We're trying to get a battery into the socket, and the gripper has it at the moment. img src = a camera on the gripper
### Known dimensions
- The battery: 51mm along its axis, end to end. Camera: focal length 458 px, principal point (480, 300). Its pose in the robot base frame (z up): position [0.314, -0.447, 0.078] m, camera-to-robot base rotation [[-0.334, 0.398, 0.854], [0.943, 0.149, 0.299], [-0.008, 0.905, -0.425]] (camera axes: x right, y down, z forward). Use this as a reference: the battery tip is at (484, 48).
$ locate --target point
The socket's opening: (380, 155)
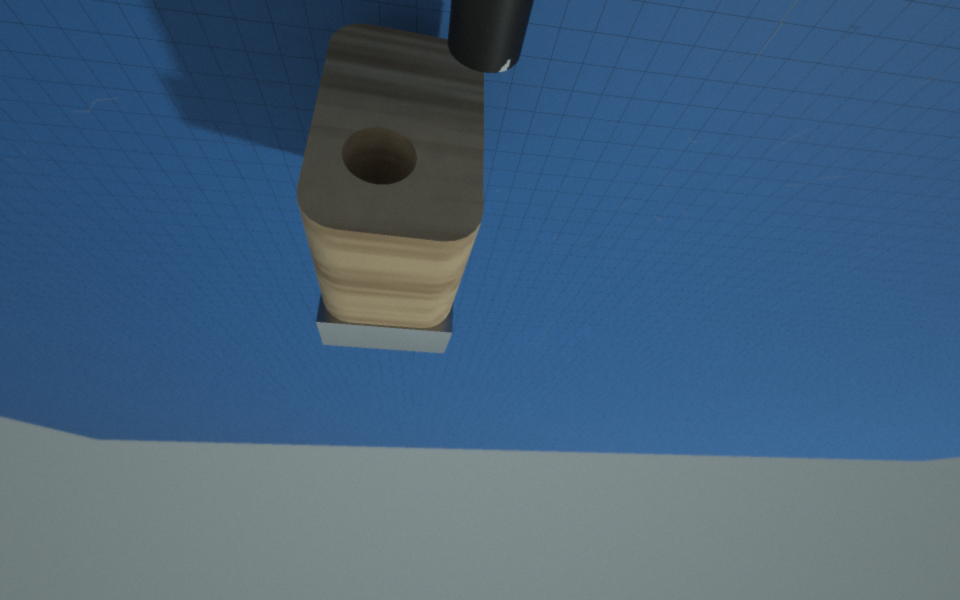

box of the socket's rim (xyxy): [341, 127, 416, 184]
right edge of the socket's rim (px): (416, 161)
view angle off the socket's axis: 42°
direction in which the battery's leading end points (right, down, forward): [-0.15, 0.42, 0.89]
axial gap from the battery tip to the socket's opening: 16.0 mm
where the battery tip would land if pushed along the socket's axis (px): (469, 112)
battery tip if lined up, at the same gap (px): (380, 90)

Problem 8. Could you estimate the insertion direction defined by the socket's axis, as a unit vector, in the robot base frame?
[0.99, 0.14, 0.00]

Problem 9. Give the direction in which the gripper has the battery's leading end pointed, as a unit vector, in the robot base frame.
[0.98, 0.19, 0.00]

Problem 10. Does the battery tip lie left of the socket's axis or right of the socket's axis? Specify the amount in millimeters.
17.7 mm right

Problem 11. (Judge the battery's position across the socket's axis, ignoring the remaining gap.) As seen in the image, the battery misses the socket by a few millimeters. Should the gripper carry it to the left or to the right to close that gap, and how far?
To the left, 17.7 mm

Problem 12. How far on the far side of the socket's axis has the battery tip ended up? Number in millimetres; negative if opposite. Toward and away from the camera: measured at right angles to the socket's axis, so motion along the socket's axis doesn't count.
+16.5

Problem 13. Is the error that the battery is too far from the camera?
Yes

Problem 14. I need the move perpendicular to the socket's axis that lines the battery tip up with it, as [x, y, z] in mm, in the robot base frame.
[2.6, -18.1, 15.8]

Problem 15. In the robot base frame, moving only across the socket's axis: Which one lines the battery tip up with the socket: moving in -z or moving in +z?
+z
